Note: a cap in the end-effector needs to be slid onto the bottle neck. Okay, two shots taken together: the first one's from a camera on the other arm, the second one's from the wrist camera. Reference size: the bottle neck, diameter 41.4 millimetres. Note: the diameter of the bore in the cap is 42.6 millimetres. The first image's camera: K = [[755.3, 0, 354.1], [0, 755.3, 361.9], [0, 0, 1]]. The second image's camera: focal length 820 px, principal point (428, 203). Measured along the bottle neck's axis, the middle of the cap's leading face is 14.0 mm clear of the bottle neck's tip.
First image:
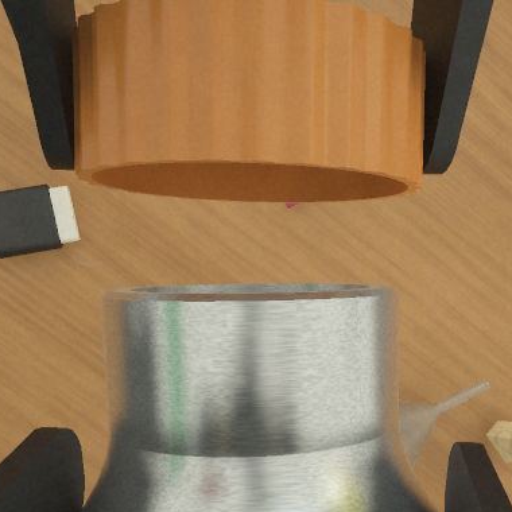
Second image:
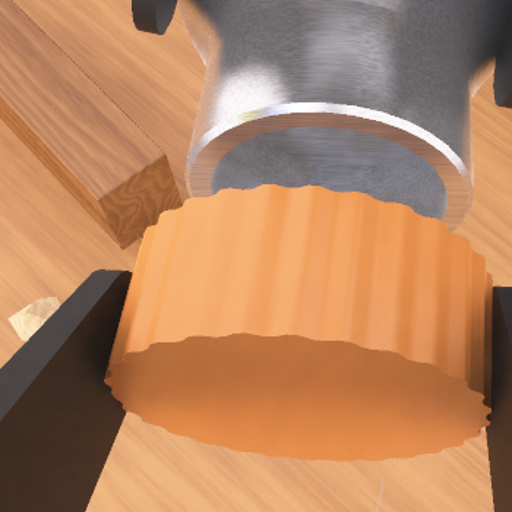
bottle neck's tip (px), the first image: (253, 287)
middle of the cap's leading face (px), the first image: (253, 186)
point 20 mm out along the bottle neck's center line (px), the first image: (249, 143)
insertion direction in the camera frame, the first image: [0.01, 0.99, 0.14]
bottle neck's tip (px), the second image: (330, 200)
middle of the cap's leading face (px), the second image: (319, 280)
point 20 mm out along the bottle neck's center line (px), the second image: (318, 327)
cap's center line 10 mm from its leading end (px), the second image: (309, 350)
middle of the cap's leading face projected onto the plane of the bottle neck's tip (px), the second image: (327, 193)
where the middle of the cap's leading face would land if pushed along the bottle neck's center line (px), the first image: (256, 287)
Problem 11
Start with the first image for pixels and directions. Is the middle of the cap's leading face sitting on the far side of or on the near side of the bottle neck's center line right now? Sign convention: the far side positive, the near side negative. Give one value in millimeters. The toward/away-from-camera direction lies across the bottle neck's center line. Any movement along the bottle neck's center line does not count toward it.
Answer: -1.6
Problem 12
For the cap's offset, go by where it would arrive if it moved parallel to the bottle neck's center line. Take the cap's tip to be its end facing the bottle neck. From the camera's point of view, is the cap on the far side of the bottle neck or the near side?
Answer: The near side
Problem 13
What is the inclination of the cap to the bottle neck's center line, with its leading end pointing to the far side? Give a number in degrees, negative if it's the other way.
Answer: -1
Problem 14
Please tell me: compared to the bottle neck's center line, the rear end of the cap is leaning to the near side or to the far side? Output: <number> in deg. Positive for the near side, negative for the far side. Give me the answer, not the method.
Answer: -1
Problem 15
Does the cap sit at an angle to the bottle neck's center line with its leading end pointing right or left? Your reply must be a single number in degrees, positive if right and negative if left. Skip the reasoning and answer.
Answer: -2
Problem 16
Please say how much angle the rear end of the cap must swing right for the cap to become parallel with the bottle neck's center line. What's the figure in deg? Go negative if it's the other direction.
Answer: -2
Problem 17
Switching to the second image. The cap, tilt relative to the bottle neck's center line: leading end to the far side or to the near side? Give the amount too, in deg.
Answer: near side, 1°
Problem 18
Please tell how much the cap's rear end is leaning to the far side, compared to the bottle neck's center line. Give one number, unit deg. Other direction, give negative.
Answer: 1
